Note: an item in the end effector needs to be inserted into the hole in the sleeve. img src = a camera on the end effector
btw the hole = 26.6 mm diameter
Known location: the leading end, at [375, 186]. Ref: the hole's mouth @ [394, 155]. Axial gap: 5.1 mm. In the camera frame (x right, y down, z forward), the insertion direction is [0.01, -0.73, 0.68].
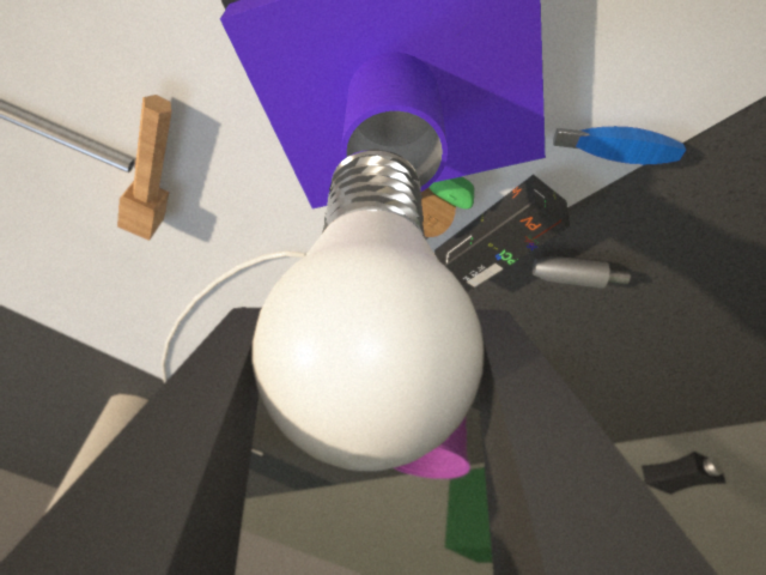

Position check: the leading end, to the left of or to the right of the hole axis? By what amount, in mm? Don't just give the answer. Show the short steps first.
Leading end at [375, 186], hole at [394, 155]
Gap along the axis ≈ 5.1 mm
Pushed straight in, it lands at [375, 175]
Its miss has a component of 18.0 px left
Scale that way ≈ 3.52 px/mm
Offset = 18.0 / 3.52 = 5.1 mm
Final answer: left, 5.1 mm
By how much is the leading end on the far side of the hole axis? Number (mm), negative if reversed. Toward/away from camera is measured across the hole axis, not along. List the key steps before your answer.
Leading end at [375, 186], hole at [394, 155]
Gap along the axis ≈ 5.1 mm
Pushed straight in, it lands at [375, 175]
Its miss has a component of 20.4 px to the far side
Scale that way ≈ 3.01 px/mm
Offset = 20.4 / 3.01 = 6.8 mm
Final answer: 6.8
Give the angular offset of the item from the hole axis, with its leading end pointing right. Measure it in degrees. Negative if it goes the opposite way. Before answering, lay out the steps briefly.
Leading end at [375, 186]
50 mm back along its center line: [369, 330]
If it were straight, that would be at [370, 329]
The difference has a component of 1.3 px left
At about 4.73 px/mm, that's 1.3 / 4.73 = 0.3 mm
Its tail end leans asin(0.3 / 50) = 0° that way
Final answer: 0
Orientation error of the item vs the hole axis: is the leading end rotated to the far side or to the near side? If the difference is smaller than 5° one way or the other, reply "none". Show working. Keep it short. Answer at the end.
Leading end at [375, 186]
50 mm back along its center line: [369, 330]
If it were straight, that would be at [370, 329]
The difference has a component of 1.5 px to the far side
At about 2.85 px/mm, that's 1.5 / 2.85 = 0.5 mm
Its tail end leans asin(0.5 / 50) = 1° that way, so its leading end points to the near side
Final answer: none
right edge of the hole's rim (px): [441, 156]
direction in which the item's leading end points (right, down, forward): [0.02, -0.74, 0.67]
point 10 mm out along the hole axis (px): [394, 176]
